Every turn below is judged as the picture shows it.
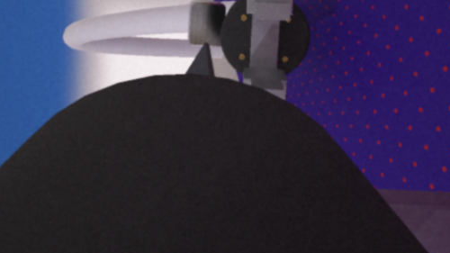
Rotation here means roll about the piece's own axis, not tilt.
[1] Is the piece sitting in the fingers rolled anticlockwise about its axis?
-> No
